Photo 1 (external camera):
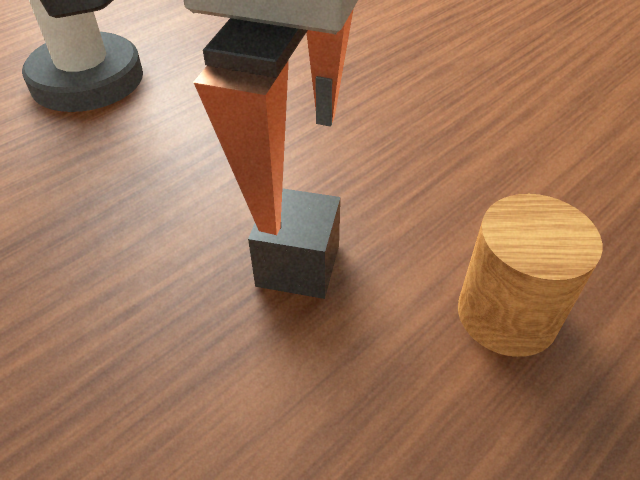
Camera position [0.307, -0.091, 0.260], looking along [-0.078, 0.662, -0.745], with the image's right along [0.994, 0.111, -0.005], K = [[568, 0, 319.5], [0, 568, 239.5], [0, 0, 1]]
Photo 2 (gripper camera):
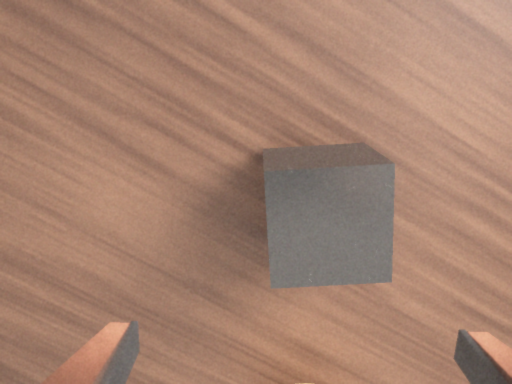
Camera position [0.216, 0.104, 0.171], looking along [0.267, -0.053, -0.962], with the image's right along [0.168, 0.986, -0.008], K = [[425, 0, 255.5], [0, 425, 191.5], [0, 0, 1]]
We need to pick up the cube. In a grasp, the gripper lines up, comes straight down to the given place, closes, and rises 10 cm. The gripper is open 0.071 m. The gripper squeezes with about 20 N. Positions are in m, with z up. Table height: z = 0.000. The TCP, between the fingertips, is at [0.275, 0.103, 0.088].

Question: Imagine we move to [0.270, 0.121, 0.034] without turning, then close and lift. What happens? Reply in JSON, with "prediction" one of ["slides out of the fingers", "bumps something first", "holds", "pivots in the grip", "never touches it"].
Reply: {"prediction": "holds"}
